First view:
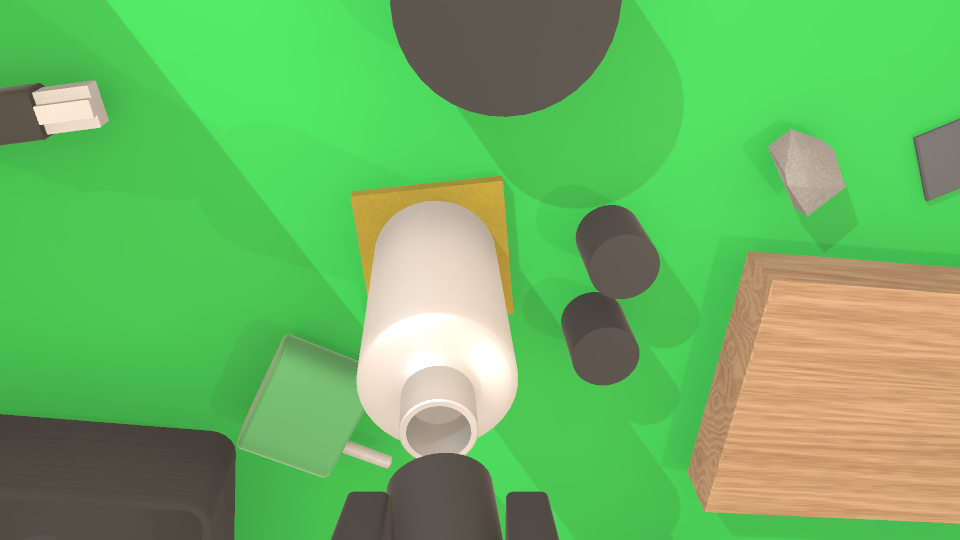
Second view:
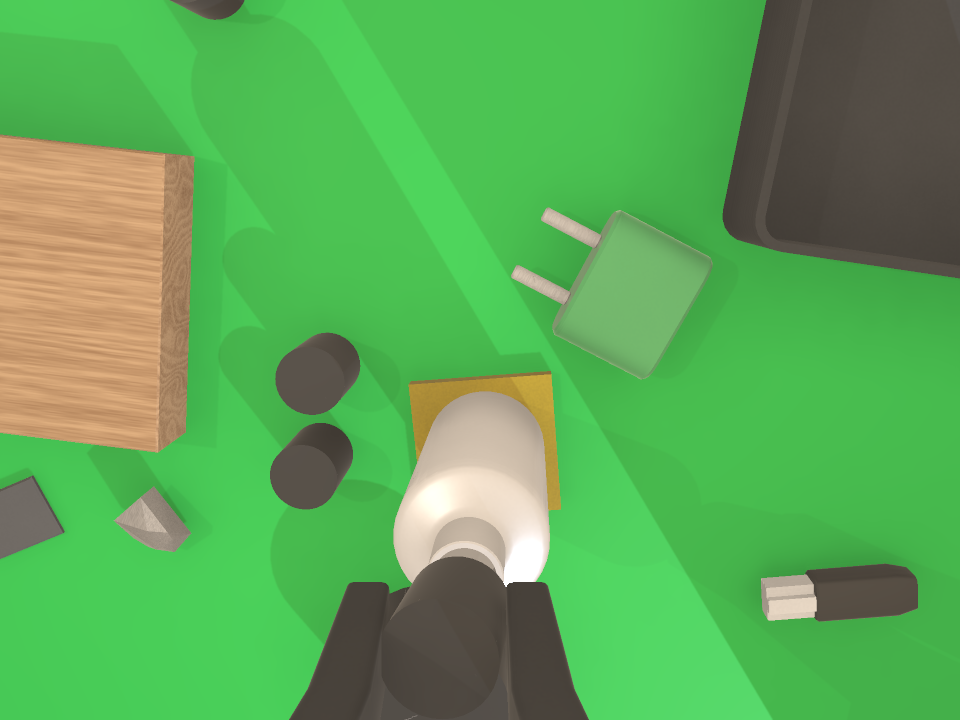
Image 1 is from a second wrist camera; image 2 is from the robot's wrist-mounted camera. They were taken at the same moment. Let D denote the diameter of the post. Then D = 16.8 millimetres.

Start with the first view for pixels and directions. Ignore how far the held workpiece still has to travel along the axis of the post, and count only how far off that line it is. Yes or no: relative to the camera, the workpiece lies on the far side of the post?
Yes

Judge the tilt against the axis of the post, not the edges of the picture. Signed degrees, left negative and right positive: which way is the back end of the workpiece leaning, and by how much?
+4°

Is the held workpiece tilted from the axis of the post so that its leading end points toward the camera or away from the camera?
toward

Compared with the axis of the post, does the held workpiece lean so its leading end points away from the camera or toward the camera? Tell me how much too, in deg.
toward, 8°

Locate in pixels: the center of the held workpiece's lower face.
(439, 489)

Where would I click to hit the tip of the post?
(438, 433)

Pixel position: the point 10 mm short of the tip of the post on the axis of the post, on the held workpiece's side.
(439, 463)

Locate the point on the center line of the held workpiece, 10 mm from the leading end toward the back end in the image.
(444, 531)

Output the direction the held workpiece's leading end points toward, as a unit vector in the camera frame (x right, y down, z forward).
[-0.13, -0.56, 0.82]

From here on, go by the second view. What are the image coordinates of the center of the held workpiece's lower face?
(459, 607)

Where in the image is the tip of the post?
(465, 577)

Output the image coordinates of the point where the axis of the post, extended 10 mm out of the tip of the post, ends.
(461, 600)

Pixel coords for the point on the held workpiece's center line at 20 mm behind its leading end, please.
(441, 650)

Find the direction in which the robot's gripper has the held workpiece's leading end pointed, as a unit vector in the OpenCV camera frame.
[0.13, -0.07, 0.99]

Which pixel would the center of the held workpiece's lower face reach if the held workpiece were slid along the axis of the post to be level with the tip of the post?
(465, 570)

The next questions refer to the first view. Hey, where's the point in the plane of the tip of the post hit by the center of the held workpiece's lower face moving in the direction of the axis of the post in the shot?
(438, 439)
